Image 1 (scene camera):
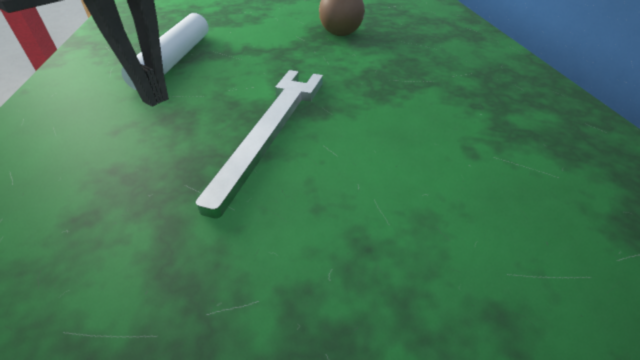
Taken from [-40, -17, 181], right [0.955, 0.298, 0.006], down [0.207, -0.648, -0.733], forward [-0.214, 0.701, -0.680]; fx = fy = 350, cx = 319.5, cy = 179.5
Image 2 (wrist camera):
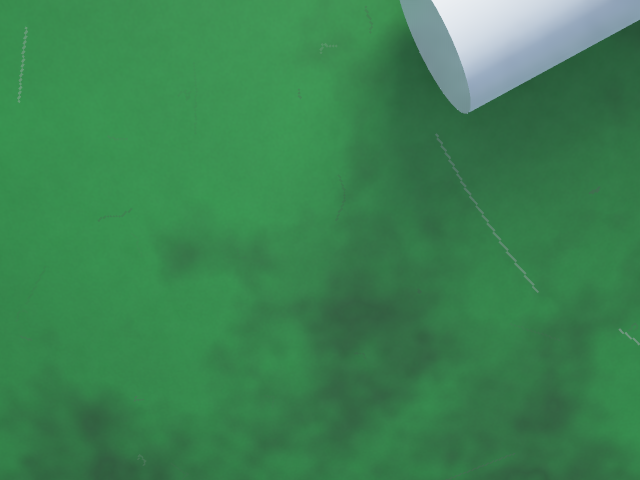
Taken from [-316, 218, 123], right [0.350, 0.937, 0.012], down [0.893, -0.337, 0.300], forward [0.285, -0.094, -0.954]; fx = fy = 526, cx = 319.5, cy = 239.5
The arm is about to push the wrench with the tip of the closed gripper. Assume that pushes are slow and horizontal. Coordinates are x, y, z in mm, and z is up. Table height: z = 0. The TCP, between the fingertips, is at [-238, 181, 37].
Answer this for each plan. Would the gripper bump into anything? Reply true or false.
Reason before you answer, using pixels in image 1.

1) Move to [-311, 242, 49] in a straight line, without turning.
Path of the gripper's tip: [155, 100] to [126, 44]
Height above the table: 37 mm to 49 mm
Nothing is in the way.
Answer: false
